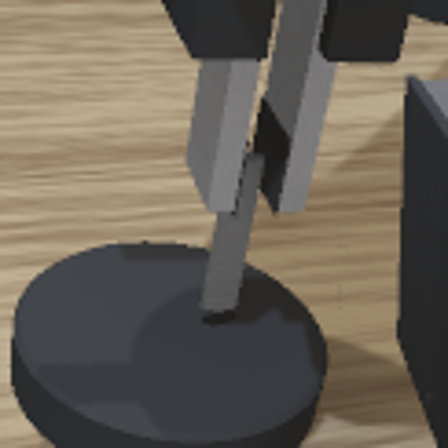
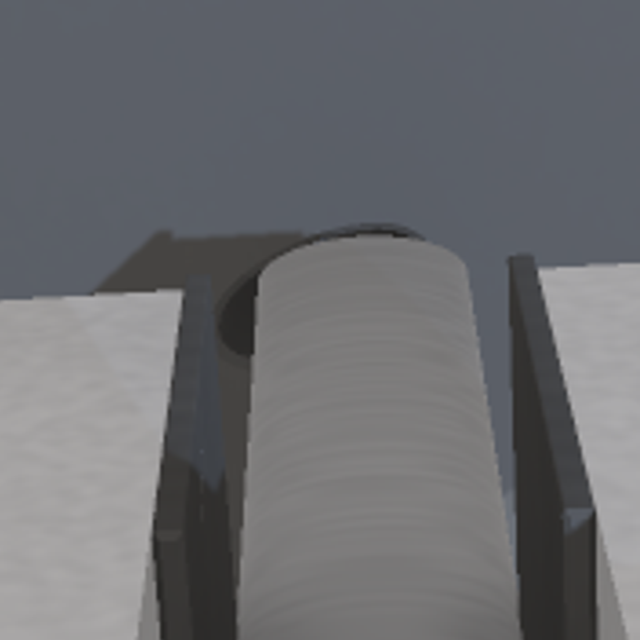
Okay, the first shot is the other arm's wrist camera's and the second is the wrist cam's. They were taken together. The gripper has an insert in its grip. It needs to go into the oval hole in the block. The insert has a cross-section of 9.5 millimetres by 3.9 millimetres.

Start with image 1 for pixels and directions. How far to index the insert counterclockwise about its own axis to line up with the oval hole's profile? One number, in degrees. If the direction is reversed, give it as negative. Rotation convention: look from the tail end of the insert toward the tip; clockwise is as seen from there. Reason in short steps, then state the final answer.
Across its tip, its midline runs from [201, 306] to [235, 305]
Matched to the oval hole, that would run from [203, 310] to [232, 301]
So it's rolled about 22° clockwise
=> 22

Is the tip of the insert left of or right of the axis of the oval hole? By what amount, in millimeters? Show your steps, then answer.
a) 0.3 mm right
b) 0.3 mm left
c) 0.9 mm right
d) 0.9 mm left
Tip at [218, 306], oval hole at [219, 316]
Gap along the axis ≈ 5.9 mm
Pushed straight in, it lands at [214, 323]
Its miss has a component of 3.4 px left
Scale that way ≈ 3.81 px/mm
Offset = 3.4 / 3.81 = 0.9 mm
=> d

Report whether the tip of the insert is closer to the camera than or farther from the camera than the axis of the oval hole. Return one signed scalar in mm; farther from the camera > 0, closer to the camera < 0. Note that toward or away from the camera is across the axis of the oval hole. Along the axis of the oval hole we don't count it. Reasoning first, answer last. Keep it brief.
Image 1: tip at [218, 306], oval hole at [219, 316]
Image 2: tip at [362, 278], oval hole at [320, 298]
Let g be the gap along the axis, d the offset away from image 1's camera, and s the offset to the right in image 1
s ≈ -0.9 mm
In image 1 it looks 2.7 mm out along the axis: 0.8 g + 0.6 d = 2.7
In image 2 it looks -0.9 mm out along the axis: 0.33 g + 0.9 d - 0.29 s = -0.9
Solving: g = 6.0 mm, d = -3.5 mm
=> -3.5
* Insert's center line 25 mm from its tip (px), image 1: [233, 226]
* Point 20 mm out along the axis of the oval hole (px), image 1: [231, 255]
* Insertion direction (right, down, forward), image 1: [-0.10, 0.85, 0.52]
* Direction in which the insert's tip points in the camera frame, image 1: [-0.10, 0.85, 0.52]
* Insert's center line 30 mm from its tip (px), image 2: [375, 554]
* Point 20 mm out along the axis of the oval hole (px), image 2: [321, 458]
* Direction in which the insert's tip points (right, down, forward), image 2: [0.04, -0.41, 0.91]
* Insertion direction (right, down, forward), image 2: [0.04, -0.41, 0.91]
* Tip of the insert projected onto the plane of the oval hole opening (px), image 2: [360, 238]
